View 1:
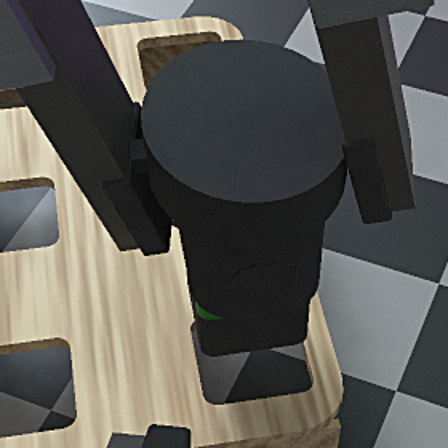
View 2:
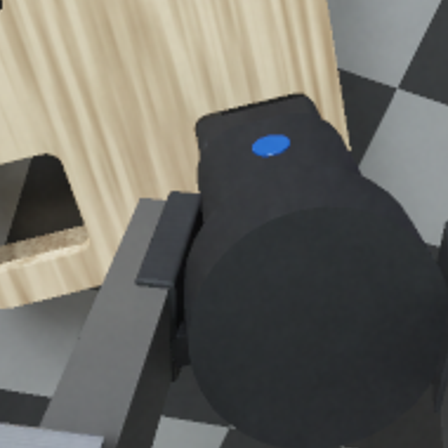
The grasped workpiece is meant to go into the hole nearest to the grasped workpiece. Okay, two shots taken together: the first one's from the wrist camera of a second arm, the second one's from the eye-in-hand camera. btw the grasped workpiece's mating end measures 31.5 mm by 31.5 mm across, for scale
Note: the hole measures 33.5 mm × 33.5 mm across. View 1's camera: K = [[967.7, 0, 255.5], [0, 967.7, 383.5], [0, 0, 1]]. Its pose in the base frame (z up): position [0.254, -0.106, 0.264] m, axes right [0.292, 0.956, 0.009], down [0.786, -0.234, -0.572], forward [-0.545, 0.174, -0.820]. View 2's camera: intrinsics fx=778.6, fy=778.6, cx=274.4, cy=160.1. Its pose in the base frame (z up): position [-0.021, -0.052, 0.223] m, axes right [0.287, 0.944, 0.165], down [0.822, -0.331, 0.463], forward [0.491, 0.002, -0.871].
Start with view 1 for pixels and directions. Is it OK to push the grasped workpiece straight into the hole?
No. Shift the grasped workpiece 0.15 cm right and 0.62 cm to the near side. Then guide it straight in.

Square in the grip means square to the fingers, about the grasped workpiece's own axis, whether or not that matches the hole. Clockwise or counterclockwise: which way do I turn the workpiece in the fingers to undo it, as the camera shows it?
clockwise
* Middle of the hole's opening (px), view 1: (251, 353)
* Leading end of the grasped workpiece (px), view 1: (246, 311)
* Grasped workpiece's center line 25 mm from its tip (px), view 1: (246, 253)
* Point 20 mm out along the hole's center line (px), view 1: (251, 312)
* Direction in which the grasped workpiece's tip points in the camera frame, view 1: [-0.01, 0.57, 0.82]
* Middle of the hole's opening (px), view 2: (262, 155)
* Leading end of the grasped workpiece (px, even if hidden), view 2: (263, 158)
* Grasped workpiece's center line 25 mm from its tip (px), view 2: (279, 206)
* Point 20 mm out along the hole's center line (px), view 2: (273, 190)
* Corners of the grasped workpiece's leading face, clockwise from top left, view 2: (196, 121), (309, 94), (326, 191), (221, 217)
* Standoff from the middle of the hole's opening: 1.29 cm
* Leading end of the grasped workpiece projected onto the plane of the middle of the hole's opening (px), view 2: (256, 136)
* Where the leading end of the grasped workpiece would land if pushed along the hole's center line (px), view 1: (246, 337)

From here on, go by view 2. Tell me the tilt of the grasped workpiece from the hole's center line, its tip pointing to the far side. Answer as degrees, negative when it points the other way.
0
